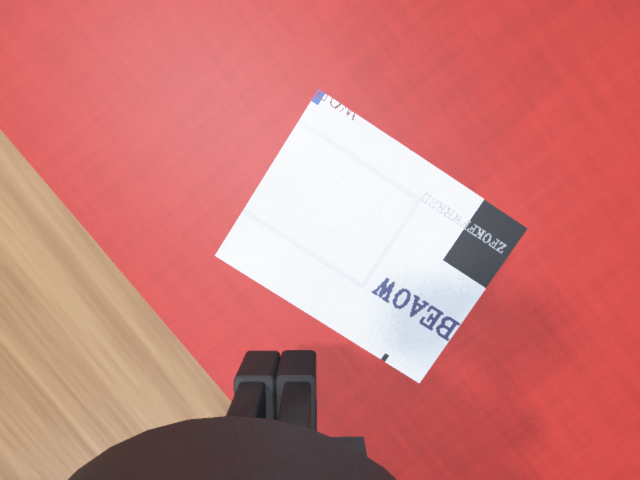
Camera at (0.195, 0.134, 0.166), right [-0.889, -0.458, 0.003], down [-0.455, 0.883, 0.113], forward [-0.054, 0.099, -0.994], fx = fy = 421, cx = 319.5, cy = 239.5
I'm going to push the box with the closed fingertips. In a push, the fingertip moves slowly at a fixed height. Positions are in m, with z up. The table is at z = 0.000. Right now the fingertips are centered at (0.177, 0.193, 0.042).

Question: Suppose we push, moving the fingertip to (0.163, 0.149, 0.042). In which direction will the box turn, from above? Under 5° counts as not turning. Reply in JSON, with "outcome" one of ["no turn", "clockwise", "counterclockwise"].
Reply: {"outcome": "counterclockwise"}

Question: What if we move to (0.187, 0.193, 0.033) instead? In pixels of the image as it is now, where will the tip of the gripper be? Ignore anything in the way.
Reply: (257, 364)

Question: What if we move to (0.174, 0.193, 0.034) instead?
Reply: (292, 382)

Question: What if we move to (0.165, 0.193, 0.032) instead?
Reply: (317, 391)

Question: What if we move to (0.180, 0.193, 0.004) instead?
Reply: (283, 342)
